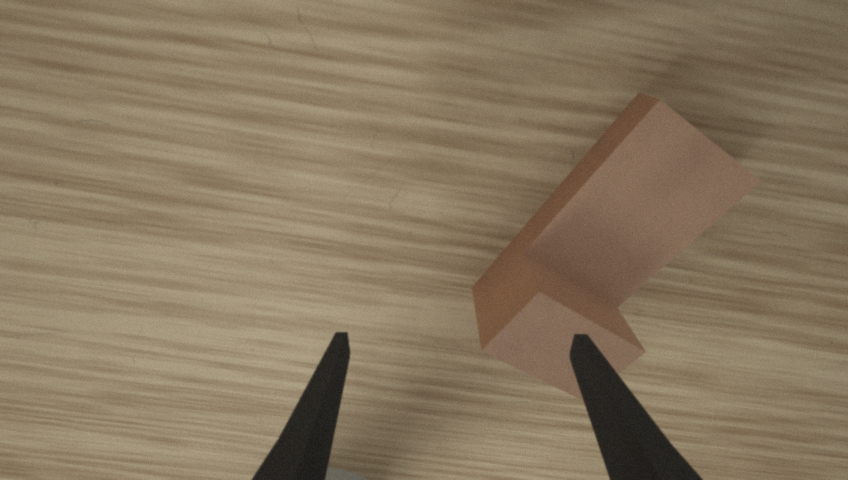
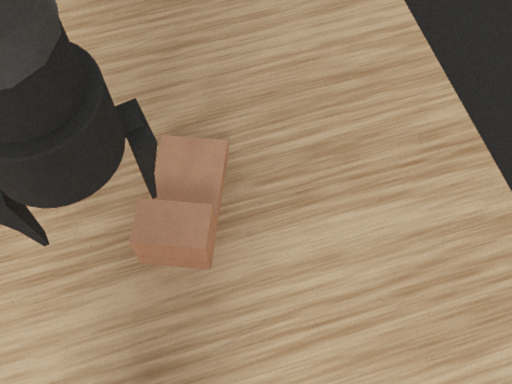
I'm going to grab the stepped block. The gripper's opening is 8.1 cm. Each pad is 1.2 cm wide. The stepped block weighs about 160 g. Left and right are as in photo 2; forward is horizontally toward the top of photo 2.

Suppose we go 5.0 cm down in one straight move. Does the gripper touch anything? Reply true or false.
true
